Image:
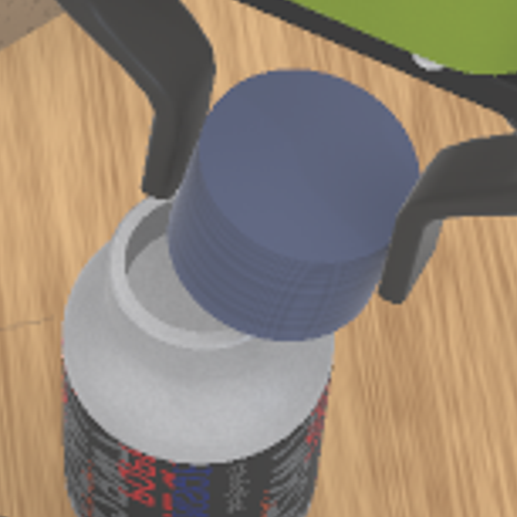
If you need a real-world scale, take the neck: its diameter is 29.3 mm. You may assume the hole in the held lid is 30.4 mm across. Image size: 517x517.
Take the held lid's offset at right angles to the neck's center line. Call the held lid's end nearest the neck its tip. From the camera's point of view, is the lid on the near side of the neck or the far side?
The far side.
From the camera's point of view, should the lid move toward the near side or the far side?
Toward the near side.
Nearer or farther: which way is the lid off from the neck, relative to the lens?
Farther
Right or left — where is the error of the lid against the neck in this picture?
Right
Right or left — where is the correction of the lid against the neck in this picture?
Left
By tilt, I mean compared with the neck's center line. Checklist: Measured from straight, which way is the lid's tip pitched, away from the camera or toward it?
The tip is pitched 3° toward the camera.
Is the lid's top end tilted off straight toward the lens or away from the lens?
Away from the lens, 3 degrees.
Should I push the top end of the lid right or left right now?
Left
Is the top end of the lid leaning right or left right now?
Right
